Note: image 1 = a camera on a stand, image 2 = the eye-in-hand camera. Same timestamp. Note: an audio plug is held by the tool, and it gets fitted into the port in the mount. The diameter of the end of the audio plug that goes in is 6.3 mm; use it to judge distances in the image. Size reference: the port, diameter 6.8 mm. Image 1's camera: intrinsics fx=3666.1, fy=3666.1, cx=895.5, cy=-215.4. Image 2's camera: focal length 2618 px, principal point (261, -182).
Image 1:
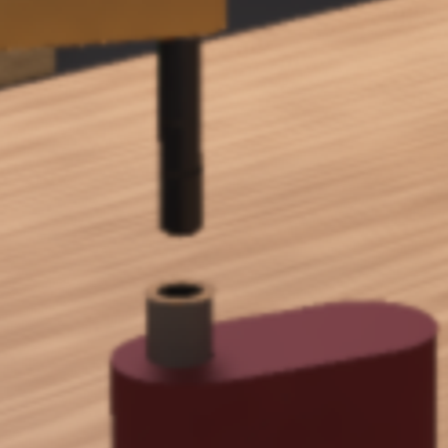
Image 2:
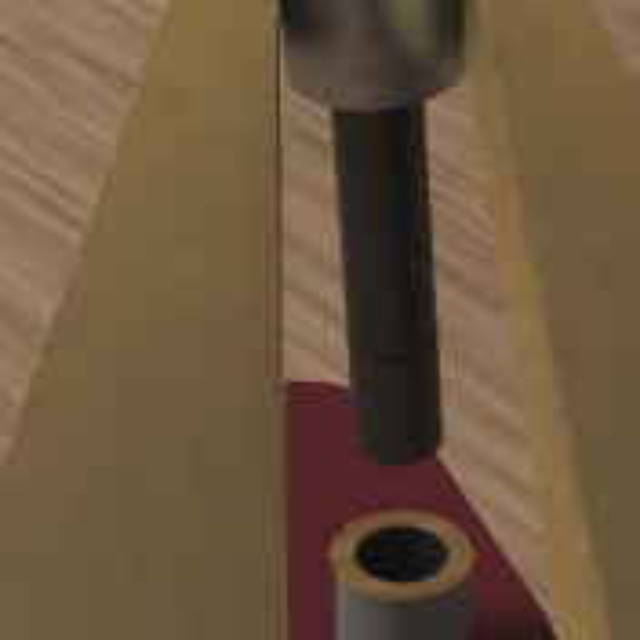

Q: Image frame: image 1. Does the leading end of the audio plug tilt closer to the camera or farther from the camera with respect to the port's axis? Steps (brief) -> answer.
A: Leading end at (181, 233)
20 mm back along its center line: (179, 97)
If it were straight, that would be at (180, 98)
The difference has a component of 1.7 px farther from the camera
At about 2.01 px/mm, that's 1.7 / 2.01 = 0.8 mm
Its upper end leans asin(0.8 / 20) = 2° that way, so its leading end points closer to the camera
=> closer
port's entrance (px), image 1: (180, 291)
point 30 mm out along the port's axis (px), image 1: (179, 89)
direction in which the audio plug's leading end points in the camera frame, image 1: [-0.02, 0.99, 0.16]
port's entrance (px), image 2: (401, 554)
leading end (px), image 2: (399, 449)
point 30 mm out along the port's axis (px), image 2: (396, 183)
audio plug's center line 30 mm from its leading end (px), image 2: (375, 68)
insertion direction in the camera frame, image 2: [0.03, 0.94, 0.35]
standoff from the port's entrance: 8.7 mm
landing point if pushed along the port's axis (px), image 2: (401, 553)
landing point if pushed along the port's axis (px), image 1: (181, 291)
